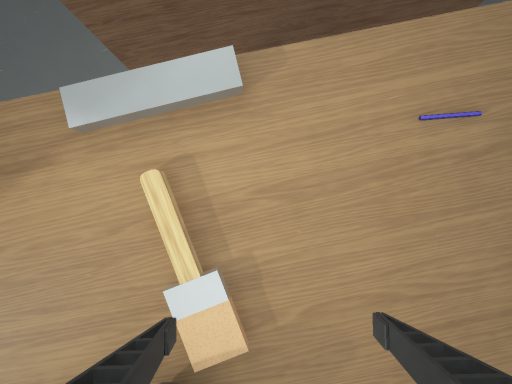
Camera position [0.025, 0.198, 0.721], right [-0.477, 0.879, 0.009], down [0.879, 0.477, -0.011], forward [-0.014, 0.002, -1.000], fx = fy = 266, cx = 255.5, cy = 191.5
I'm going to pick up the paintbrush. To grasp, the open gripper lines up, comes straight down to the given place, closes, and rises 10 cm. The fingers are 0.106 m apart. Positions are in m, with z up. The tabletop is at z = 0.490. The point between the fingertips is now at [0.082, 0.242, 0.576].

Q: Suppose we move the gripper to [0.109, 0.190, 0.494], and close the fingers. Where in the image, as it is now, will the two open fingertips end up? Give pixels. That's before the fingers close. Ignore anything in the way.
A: [135, 278] and [260, 275]

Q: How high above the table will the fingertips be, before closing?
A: 0.004 m

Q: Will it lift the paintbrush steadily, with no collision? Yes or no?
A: Yes

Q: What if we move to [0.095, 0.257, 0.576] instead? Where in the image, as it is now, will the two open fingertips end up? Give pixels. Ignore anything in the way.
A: [188, 362] and [384, 357]

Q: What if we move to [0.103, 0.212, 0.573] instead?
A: [111, 333] and [304, 328]
